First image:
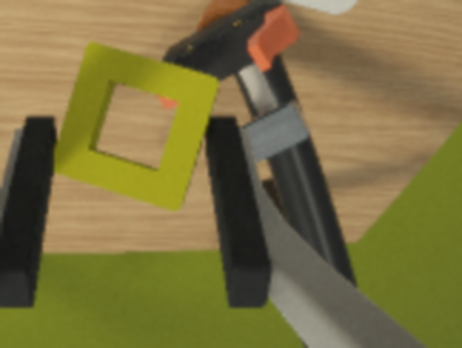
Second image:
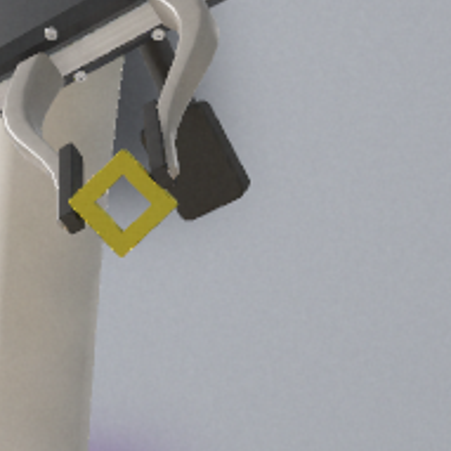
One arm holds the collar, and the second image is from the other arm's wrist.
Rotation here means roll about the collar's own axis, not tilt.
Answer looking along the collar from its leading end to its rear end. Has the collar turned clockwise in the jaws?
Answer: No
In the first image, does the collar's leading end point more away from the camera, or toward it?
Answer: Away
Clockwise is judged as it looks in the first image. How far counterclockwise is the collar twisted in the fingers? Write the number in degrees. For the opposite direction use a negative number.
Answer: -17
